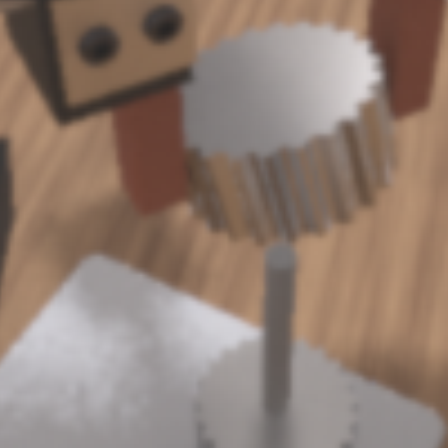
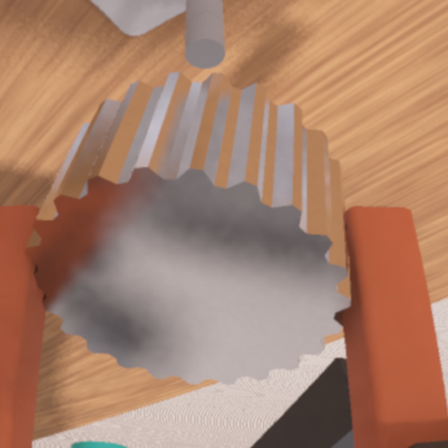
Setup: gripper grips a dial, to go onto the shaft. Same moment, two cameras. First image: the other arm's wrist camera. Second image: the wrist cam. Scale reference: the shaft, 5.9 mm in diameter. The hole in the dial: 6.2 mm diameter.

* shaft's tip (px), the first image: [280, 255]

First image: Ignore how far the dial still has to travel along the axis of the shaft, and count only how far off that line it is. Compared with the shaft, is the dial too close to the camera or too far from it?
Too close

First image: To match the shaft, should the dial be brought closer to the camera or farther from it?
Farther
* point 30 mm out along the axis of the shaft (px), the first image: [285, 134]
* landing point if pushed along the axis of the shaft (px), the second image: [202, 64]
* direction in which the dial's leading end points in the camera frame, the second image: [0.14, -0.74, 0.66]
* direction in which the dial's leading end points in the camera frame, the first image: [0.29, 0.79, 0.54]

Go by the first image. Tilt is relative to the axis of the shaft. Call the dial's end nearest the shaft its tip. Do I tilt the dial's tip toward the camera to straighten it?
No.

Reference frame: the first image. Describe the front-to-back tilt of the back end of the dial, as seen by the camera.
Leaning away from the camera
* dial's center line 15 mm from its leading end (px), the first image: [267, 93]
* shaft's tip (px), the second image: [205, 54]
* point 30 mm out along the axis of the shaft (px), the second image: [207, 225]
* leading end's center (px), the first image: [288, 169]
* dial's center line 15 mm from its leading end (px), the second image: [185, 287]
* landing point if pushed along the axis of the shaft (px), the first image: [284, 264]
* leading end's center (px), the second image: [204, 194]

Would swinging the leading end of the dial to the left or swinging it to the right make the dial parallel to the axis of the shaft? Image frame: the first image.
left
